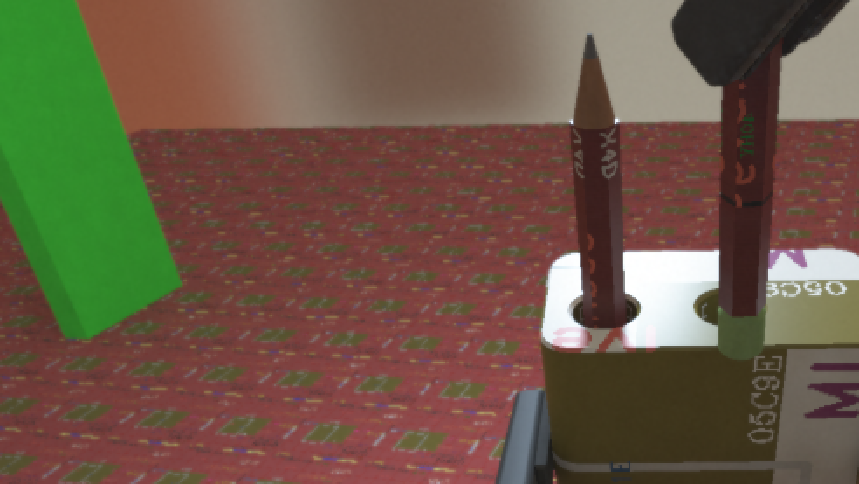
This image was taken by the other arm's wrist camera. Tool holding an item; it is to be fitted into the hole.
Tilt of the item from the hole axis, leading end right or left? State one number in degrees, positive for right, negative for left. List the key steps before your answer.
Leading end at (740, 350)
30 mm back along its center line: (747, 168)
If it were straight, that would be at (753, 164)
The difference has a component of 5.4 px left
At about 7.64 px/mm, that's 5.4 / 7.64 = 0.7 mm
Its rear end leans asin(0.7 / 30) = 1° that way, so its leading end points right
So: +1
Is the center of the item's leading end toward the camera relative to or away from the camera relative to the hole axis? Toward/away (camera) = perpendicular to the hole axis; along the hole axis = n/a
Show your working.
Leading end at (740, 350), hole at (730, 306)
Gap along the axis ≈ 0.3 mm
Pushed straight in, it lands at (740, 351)
Its miss has a component of 44.4 px toward the camera
Scale that way ≈ 3.5 px/mm
Offset = 44.4 / 3.5 = 12.7 mm
So: toward
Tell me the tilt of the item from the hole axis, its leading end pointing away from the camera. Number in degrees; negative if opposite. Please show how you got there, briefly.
If it were straight, the item would be seen about 55° from end-on
It's seen about 53° from end-on
Its rear end leans 55 - 53 = 2° toward the camera, so its leading end points away from the camera
So: +2
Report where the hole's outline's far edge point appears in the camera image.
(731, 289)
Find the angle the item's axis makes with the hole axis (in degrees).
2°
